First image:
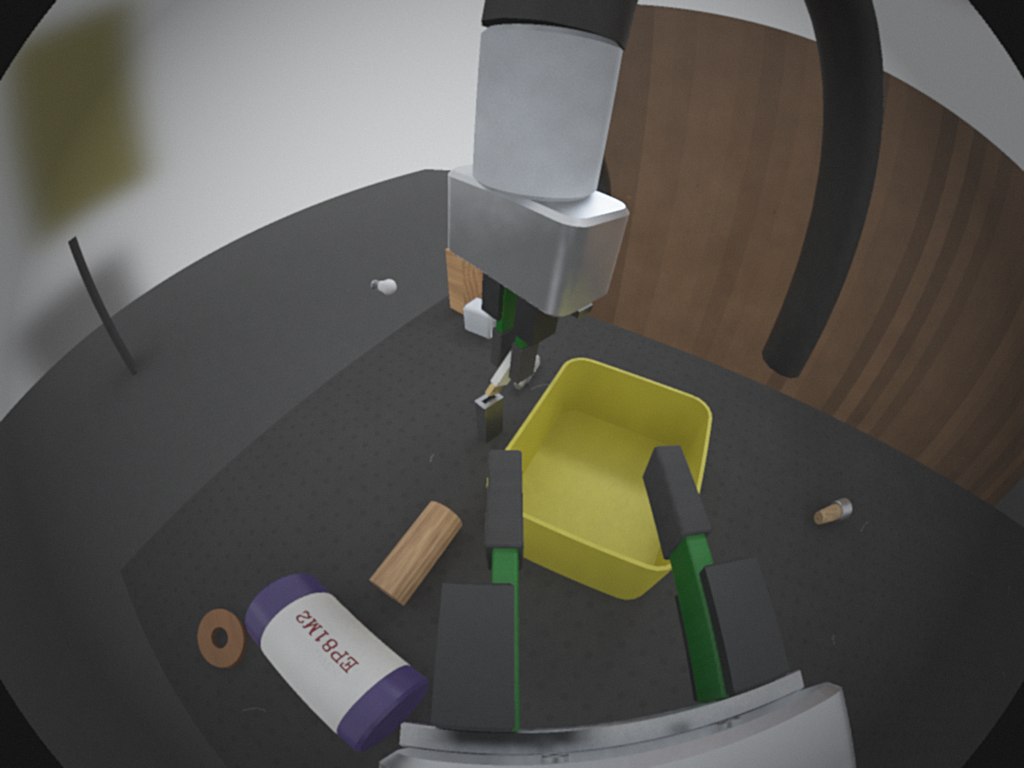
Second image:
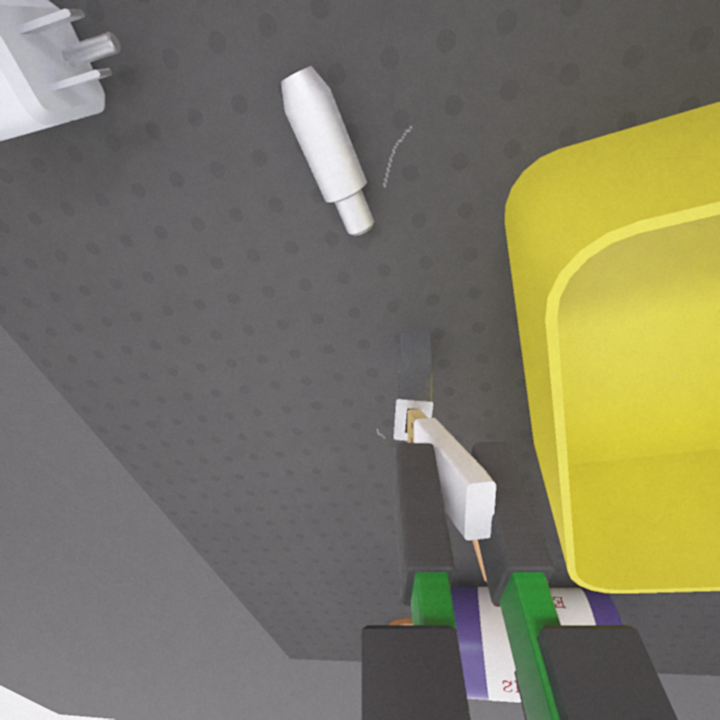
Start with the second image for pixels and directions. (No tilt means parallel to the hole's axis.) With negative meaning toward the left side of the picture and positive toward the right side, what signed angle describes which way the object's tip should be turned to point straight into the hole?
+17°
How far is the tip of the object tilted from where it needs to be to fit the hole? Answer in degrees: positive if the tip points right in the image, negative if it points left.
-17°
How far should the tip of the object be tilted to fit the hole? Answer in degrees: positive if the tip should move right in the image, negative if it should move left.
+17°
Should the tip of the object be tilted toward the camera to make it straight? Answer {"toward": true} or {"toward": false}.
{"toward": true}
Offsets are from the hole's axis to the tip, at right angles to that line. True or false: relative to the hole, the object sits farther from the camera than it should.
False
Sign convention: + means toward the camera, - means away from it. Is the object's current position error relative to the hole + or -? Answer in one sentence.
The error is +.
